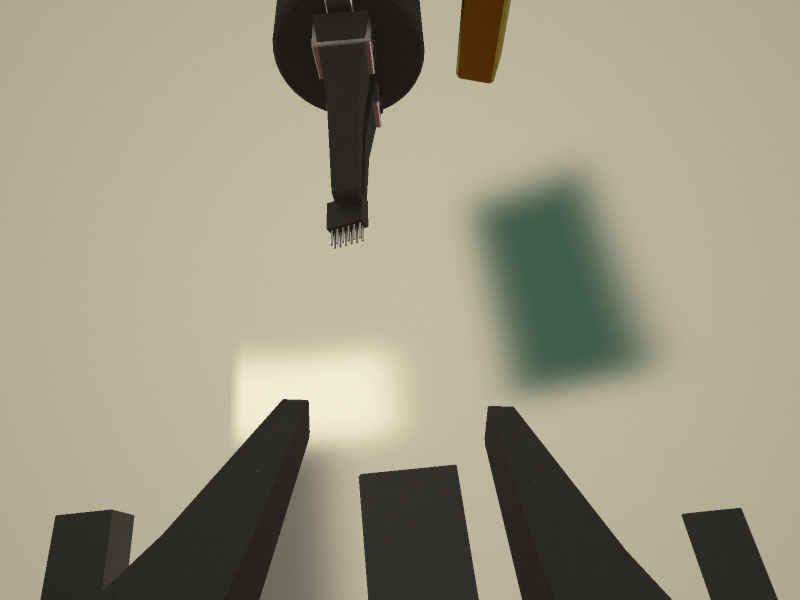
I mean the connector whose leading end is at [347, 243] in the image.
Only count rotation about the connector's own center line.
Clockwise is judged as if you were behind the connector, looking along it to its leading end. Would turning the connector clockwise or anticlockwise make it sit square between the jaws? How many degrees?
Anticlockwise, 18°
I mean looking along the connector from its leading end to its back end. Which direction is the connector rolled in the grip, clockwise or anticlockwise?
Anticlockwise
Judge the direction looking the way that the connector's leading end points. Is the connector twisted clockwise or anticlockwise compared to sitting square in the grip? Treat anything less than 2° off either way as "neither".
Clockwise
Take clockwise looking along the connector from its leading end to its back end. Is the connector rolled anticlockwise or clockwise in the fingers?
Anticlockwise
